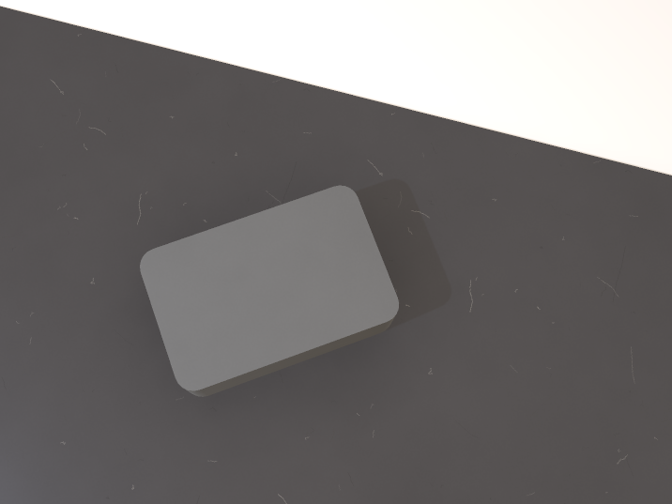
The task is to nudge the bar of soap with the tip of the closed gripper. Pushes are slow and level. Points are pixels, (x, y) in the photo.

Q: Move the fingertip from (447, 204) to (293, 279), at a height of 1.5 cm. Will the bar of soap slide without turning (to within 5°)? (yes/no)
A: yes
